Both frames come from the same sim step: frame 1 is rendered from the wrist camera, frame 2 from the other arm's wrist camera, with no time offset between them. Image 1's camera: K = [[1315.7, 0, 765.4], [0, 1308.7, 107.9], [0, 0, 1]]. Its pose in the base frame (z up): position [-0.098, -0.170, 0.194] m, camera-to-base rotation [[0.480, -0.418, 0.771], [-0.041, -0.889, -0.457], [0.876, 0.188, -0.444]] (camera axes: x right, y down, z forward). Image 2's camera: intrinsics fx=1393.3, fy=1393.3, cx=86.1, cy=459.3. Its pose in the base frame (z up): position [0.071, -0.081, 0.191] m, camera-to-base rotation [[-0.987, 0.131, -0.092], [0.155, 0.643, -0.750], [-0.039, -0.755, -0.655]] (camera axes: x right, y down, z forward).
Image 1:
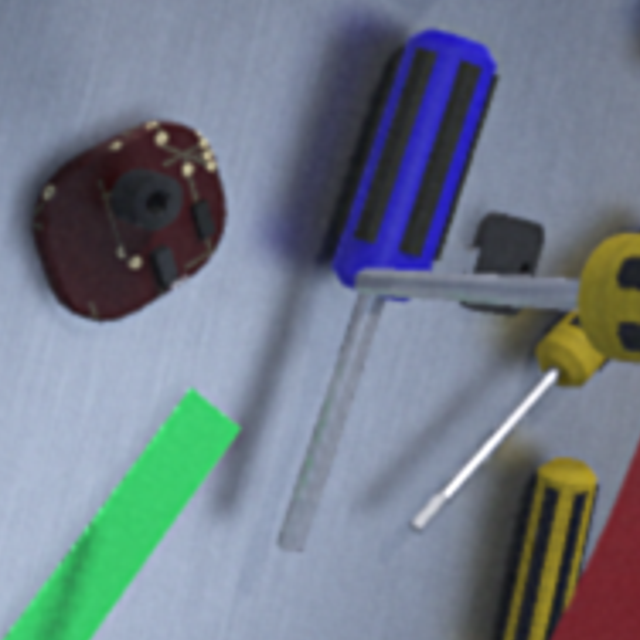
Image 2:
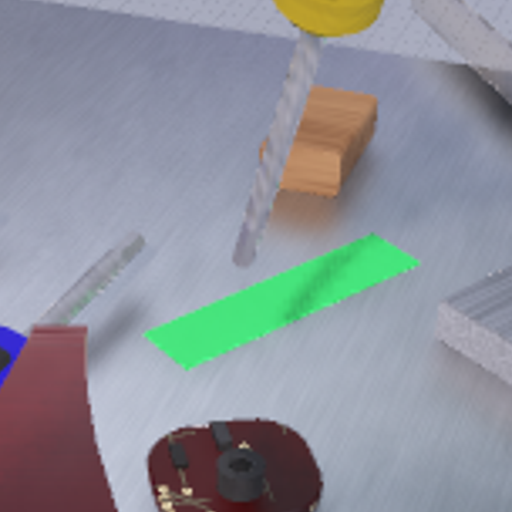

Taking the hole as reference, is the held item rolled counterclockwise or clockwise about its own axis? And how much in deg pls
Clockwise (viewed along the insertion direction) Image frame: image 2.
Hard to tell from this view: probably between 25.0° clockwise and 12.0° counterclockwise. A closer look or another angle would help.
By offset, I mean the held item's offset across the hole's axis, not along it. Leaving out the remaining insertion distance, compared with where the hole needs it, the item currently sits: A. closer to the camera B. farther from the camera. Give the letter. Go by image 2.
B
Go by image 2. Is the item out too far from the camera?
Yes
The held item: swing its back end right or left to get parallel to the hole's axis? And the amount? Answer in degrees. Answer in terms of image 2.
10.4° left
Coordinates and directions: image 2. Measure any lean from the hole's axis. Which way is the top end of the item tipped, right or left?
It's tipped right.
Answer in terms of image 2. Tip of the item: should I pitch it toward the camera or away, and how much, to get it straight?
Toward, 15.8°
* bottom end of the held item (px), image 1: (364, 281)
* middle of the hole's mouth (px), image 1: (158, 202)
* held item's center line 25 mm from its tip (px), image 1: (465, 287)
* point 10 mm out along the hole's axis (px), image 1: (199, 216)
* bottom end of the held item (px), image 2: (242, 260)
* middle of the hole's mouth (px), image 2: (241, 463)
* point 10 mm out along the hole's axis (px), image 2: (242, 424)
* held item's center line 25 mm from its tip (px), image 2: (274, 159)
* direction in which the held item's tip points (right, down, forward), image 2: [-0.11, 0.53, 0.84]
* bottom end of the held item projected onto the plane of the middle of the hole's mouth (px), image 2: (234, 454)
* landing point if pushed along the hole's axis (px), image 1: (166, 216)
